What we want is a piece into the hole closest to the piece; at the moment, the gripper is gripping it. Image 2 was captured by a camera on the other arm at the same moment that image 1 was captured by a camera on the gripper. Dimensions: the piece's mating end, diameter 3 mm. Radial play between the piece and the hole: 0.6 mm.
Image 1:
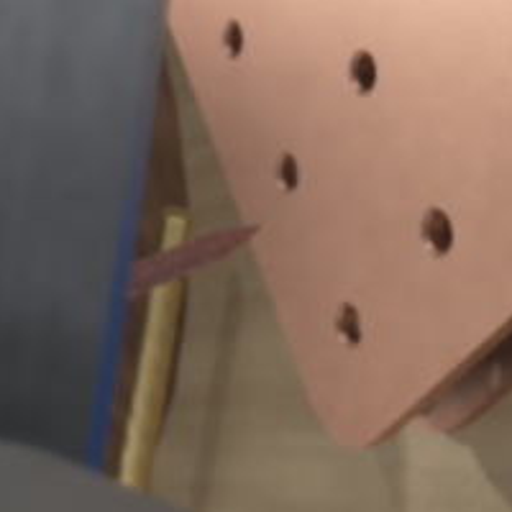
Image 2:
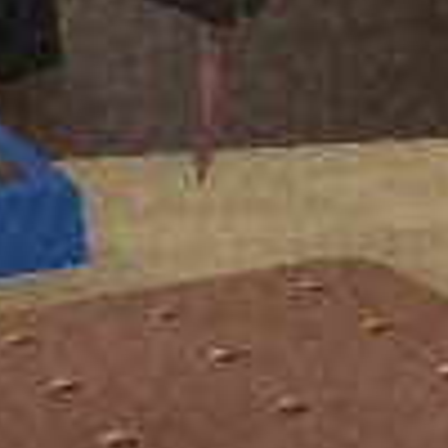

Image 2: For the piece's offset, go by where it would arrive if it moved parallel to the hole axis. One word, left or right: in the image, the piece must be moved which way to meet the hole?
left
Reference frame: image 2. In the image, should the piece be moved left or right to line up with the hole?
Left
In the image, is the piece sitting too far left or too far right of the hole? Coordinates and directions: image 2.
Right
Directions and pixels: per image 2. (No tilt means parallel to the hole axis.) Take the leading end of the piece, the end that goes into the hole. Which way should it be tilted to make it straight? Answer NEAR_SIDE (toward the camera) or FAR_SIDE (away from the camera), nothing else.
FAR_SIDE
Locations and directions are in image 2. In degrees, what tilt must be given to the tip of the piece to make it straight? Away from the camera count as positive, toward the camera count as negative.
+15°
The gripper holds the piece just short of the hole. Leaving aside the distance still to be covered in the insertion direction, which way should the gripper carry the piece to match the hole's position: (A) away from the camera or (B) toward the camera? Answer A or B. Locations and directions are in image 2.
A
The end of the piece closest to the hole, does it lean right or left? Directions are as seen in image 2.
It leans left.
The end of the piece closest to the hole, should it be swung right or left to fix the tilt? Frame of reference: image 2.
It should be swung right.
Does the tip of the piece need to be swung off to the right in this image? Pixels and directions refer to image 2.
Yes.
